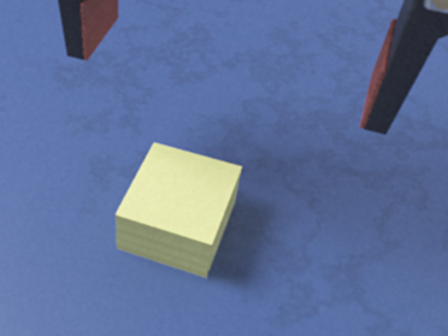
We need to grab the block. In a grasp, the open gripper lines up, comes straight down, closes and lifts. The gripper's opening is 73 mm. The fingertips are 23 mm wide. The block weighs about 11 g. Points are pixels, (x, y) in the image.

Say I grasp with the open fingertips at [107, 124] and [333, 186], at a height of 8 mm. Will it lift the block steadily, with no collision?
No.
